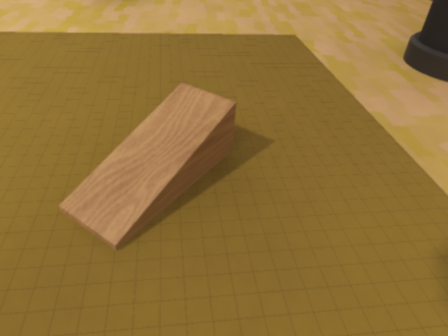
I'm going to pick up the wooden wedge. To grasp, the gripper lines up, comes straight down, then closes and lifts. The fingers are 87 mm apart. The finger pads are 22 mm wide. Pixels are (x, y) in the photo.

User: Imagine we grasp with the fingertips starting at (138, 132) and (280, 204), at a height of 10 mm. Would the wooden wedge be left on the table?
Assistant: No.
